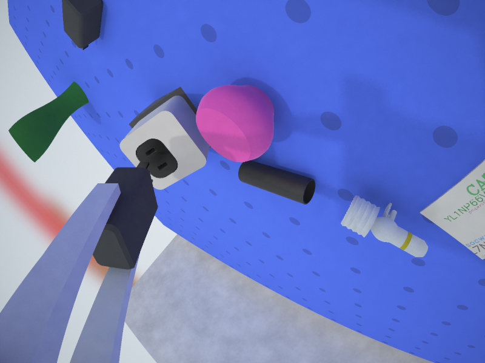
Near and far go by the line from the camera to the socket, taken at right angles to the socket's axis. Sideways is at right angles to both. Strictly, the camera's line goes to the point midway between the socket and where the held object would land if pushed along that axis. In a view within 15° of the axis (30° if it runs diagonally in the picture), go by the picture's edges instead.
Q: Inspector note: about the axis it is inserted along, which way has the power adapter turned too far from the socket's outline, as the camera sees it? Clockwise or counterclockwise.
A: clockwise
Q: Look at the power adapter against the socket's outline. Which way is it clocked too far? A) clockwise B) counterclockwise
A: A
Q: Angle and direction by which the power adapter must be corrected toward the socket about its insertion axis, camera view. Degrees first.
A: 31.4° counterclockwise
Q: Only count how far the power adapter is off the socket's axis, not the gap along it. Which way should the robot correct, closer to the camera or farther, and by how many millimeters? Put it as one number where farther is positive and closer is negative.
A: -5 mm
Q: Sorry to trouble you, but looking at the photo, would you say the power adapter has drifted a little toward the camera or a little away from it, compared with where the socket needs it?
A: away
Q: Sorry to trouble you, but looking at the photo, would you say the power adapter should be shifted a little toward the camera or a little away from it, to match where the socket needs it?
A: toward
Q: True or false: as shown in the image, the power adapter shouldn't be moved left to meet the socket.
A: True
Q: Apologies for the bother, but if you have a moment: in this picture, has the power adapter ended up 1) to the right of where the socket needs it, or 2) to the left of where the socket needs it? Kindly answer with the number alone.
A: 2
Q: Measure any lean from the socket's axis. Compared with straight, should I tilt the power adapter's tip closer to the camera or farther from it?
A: Farther from the camera.
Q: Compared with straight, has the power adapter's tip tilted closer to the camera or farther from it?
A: Closer to the camera.
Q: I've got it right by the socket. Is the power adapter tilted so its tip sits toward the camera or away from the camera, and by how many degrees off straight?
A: Tip toward the camera, 2.4°
